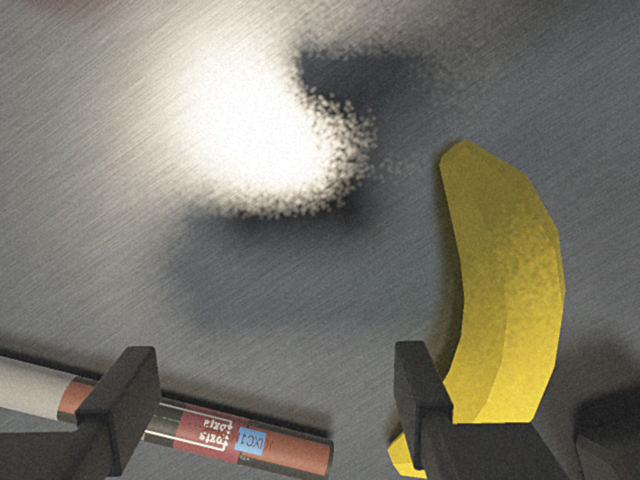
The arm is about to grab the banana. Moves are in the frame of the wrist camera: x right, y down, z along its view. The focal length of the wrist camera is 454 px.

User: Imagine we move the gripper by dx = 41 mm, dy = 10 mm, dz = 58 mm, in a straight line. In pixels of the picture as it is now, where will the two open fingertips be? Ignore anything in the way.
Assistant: (334, 353) and (484, 350)

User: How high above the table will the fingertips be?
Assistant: 11 mm

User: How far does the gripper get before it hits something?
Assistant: About 53 mm

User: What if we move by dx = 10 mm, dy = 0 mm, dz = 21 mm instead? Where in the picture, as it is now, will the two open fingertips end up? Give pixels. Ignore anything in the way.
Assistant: (224, 350) and (418, 347)
